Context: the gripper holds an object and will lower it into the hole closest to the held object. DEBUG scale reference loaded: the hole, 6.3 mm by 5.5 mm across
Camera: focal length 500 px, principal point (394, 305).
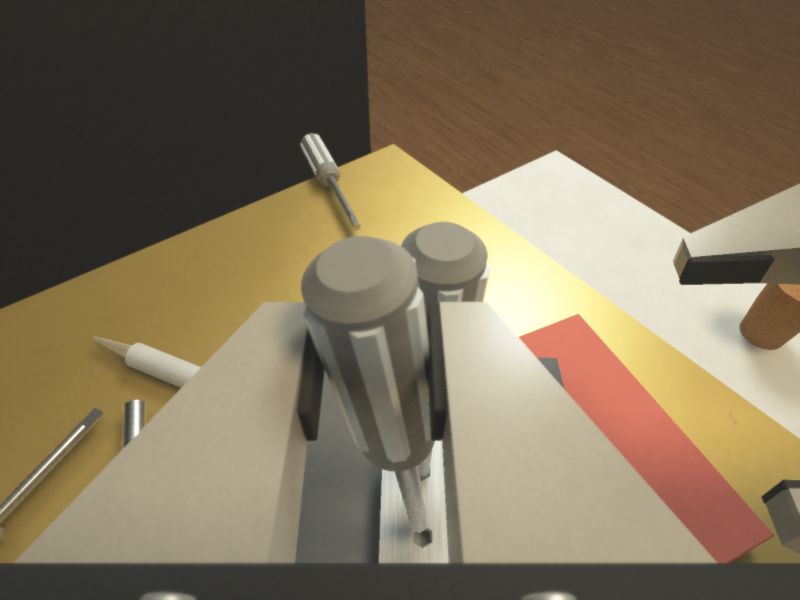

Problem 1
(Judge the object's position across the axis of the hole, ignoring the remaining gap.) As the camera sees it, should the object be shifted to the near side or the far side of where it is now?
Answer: the near side
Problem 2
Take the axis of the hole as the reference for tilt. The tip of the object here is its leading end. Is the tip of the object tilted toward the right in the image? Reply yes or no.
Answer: yes
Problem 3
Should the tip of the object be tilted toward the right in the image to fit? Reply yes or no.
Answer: no
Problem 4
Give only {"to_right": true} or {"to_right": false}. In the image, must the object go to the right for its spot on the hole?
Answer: {"to_right": true}
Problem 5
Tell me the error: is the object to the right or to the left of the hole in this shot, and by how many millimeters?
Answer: To the left, 1.5 millimeters
